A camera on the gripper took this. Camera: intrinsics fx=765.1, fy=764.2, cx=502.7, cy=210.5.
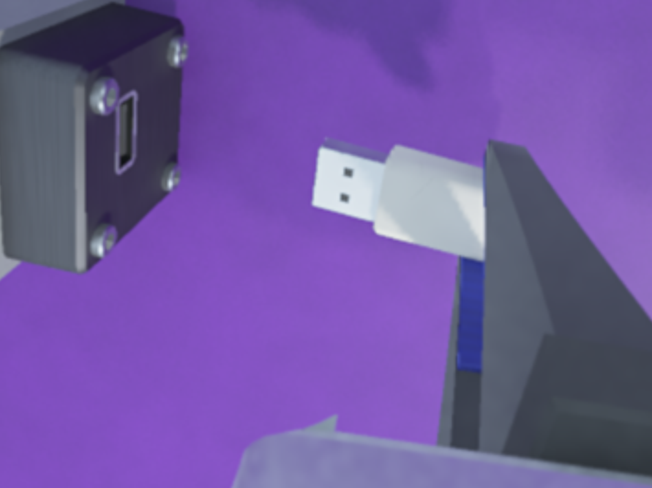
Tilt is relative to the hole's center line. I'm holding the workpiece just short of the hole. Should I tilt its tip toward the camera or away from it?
Toward the camera.
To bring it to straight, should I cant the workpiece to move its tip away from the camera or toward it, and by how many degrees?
Tip toward the camera, 3°
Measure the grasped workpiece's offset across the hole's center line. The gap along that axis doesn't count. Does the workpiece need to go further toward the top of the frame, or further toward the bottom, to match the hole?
Further toward the bottom
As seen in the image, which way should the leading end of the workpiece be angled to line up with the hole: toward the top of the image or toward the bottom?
bottom
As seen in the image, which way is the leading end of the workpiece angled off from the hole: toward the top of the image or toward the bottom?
top
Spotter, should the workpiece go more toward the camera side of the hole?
Yes
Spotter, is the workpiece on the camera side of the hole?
No
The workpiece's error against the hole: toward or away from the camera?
Away
